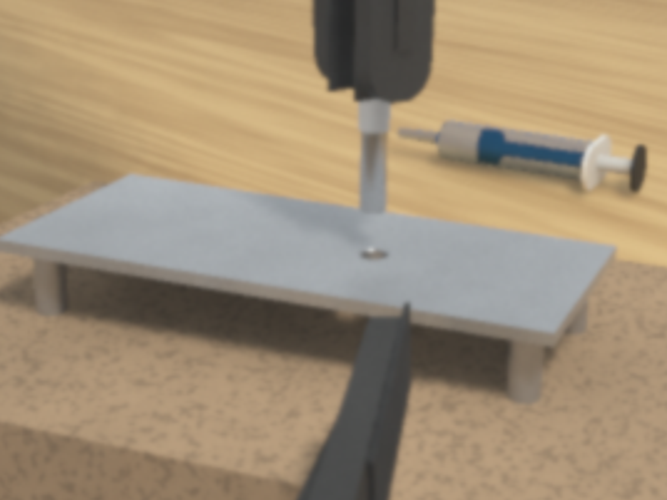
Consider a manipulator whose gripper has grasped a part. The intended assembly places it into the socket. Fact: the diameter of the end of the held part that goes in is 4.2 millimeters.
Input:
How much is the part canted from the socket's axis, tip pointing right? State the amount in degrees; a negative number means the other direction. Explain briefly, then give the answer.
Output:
Tip at [373, 210]
10 mm back along its center line: [373, 148]
If it were straight, that would be at [373, 148]
The difference has a component of 0.0 px left
At about 6.55 px/mm, that's 0.0 / 6.55 = 0.0 mm
Its rear end leans asin(0.0 / 10) = 0° that way
So: 0

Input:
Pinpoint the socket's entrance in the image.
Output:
[373, 253]

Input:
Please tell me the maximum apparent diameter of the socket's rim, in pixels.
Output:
29 px

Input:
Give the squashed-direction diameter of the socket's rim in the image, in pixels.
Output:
11 px

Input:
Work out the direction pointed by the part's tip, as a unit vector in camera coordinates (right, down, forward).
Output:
[-0.05, 0.97, 0.25]

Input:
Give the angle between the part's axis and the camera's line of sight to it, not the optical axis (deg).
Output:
71°

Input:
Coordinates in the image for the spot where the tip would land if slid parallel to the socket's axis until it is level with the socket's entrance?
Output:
[372, 250]
